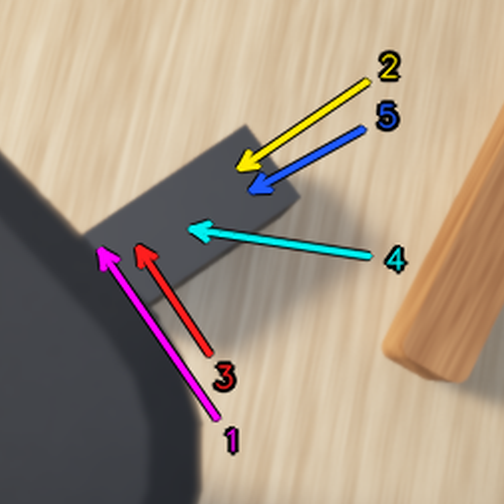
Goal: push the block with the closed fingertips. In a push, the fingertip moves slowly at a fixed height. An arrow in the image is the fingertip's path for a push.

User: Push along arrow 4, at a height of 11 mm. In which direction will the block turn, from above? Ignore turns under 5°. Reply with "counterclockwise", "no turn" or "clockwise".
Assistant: counterclockwise
